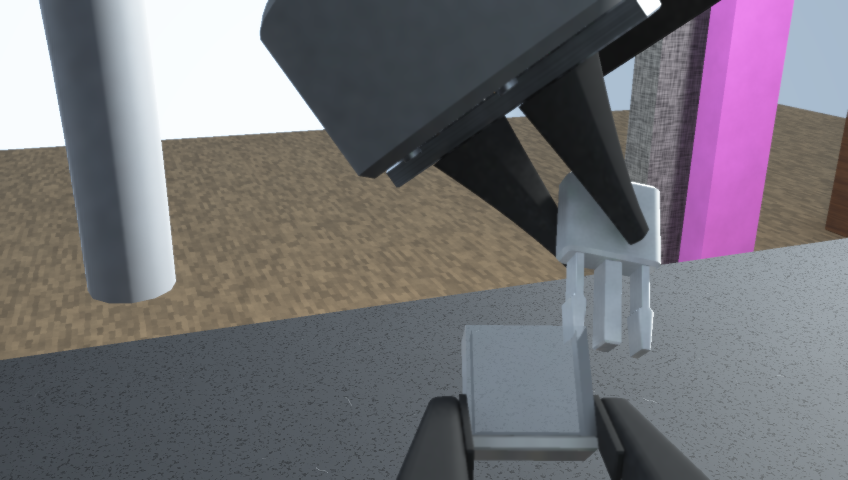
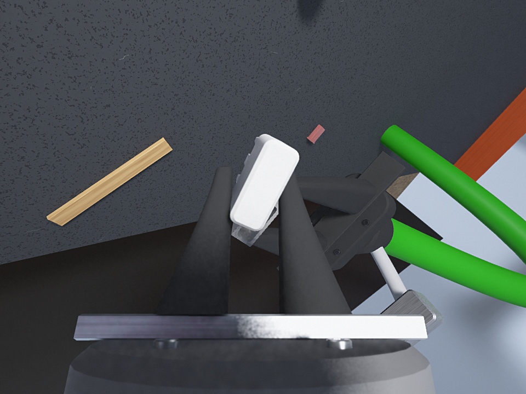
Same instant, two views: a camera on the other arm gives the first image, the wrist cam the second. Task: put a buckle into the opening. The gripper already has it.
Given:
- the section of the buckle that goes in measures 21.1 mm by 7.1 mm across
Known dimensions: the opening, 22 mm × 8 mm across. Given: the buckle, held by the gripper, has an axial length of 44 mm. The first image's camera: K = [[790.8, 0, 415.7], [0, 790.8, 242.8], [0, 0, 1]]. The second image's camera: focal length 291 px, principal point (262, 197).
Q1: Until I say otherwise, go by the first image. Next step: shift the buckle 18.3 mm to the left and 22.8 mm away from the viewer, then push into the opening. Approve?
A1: No. That move goes the wrong way. Tilt the buckle's back end 7° to the left, pivoting on its leading end. Twist it 10° clockwise, as seen from its back end. Shift the buckle 18.3 mm to the left and 22.8 mm toward the viewer. Then push it straight in.

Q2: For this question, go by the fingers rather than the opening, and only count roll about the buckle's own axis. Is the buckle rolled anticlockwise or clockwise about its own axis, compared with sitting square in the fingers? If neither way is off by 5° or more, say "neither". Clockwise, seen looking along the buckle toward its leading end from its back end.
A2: Clockwise
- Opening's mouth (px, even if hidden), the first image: (522, 334)
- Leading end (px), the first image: (606, 347)
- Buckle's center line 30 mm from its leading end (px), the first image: (608, 235)
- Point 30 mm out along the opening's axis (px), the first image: (514, 210)
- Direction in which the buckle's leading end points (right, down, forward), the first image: [-0.12, 0.89, -0.44]
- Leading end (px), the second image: (253, 161)
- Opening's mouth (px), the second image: (256, 221)
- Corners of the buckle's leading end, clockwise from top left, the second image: (256, 136), (272, 144), (251, 185), (236, 178)
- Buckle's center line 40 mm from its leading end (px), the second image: (262, 184)
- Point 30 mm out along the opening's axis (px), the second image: (256, 258)
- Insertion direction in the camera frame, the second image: [-0.02, -0.36, 0.93]
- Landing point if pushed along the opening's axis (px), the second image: (254, 159)
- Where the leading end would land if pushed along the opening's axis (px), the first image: (608, 361)
